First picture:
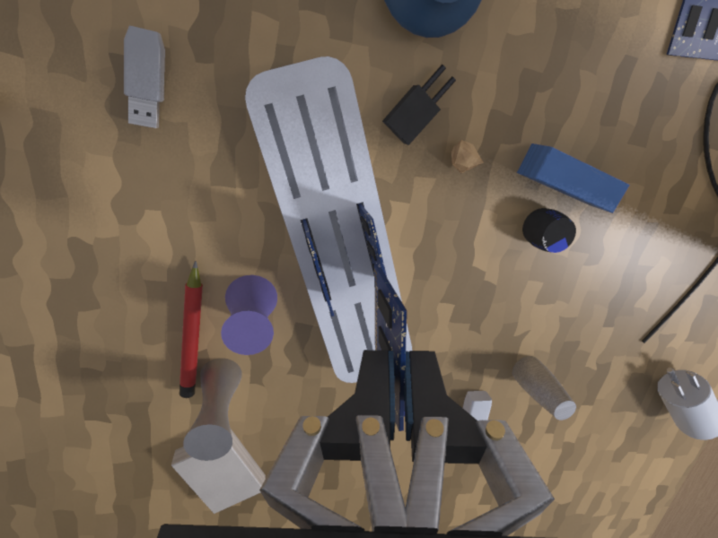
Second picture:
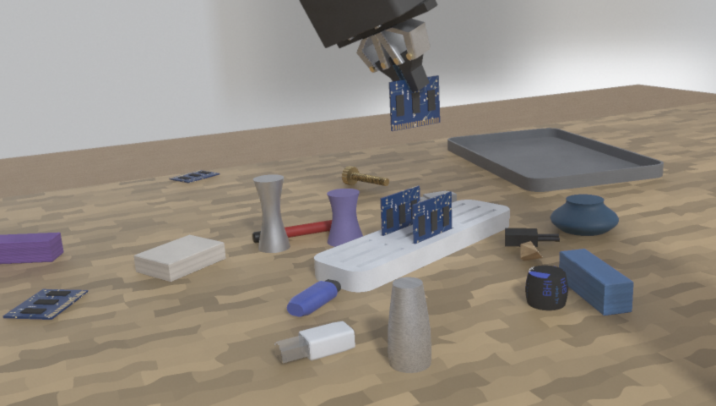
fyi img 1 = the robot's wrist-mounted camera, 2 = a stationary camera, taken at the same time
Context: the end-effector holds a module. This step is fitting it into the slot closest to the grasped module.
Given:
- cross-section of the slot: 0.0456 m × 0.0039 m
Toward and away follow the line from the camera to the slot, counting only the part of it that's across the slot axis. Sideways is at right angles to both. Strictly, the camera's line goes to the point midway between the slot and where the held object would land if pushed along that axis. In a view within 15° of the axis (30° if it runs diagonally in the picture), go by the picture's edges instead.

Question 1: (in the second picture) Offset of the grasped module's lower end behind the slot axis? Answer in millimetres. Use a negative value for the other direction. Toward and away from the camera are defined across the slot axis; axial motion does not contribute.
0.2

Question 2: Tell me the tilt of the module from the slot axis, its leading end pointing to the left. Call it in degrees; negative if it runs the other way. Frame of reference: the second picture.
-1

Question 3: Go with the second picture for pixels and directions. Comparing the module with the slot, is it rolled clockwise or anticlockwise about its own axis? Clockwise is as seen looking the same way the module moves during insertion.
clockwise
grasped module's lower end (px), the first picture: (376, 318)
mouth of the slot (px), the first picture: (342, 250)
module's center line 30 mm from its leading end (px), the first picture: (398, 367)
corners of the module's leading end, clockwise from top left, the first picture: (374, 265), (378, 264), (378, 365), (374, 366)
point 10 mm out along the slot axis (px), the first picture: (345, 256)
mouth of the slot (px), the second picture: (417, 231)
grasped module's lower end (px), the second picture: (416, 126)
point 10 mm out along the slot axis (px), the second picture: (416, 218)
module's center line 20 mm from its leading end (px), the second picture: (415, 98)
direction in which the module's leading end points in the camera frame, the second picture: [0.06, 0.96, 0.28]
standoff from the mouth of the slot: 78.4 mm
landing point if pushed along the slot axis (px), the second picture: (419, 231)
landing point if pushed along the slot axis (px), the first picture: (343, 248)
